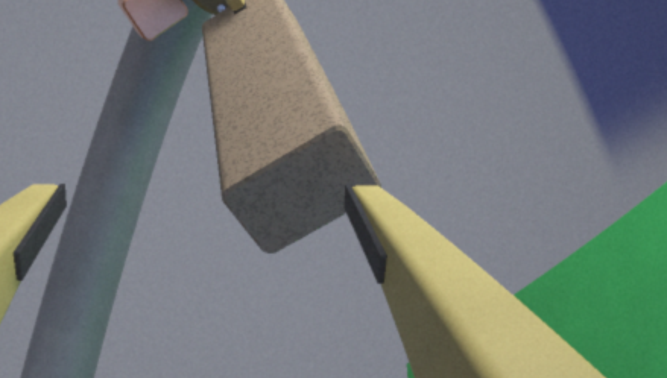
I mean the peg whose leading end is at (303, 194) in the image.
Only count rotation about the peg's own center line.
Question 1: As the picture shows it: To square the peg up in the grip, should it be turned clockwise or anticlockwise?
Clockwise
